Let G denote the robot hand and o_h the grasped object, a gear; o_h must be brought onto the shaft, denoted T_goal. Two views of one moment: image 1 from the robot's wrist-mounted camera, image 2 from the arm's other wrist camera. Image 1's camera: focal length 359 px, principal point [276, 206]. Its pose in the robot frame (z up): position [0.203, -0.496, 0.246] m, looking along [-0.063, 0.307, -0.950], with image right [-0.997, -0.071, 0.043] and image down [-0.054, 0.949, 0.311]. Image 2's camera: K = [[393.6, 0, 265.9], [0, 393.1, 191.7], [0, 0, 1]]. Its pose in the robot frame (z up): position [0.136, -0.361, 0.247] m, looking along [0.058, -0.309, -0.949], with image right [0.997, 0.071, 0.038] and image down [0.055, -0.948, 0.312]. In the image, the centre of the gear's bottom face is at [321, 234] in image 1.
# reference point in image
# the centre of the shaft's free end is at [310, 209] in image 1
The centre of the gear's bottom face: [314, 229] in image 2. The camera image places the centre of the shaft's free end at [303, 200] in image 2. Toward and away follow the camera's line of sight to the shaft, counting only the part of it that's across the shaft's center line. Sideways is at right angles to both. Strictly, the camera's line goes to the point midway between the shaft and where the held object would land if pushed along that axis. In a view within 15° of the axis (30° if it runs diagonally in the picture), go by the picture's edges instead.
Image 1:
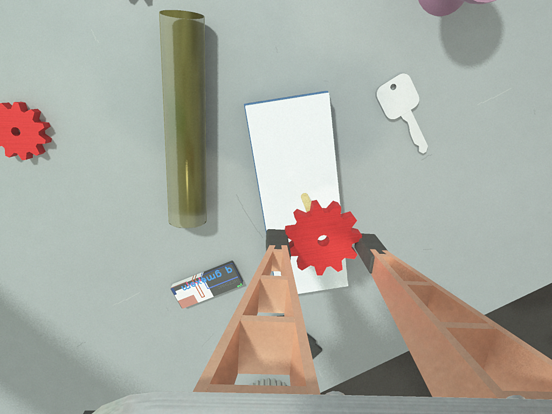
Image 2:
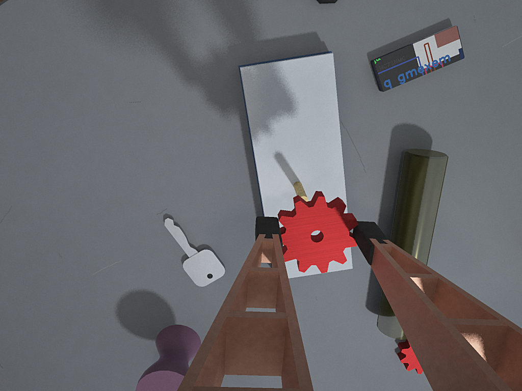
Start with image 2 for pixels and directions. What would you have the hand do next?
It's lined up and straight, so slide it straight on.
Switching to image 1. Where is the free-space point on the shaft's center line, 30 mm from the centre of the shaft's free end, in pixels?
[318, 228]
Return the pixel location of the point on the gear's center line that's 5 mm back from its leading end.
[322, 238]
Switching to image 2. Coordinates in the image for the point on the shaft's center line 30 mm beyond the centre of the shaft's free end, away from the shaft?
[311, 221]
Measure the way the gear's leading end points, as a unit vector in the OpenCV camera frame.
[-0.04, -0.31, 0.95]
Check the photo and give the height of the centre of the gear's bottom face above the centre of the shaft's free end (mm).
39 mm
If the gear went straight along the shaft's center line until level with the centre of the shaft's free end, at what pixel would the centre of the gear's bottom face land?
[303, 200]
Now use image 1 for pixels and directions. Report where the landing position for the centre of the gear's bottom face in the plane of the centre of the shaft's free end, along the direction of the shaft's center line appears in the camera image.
[310, 209]
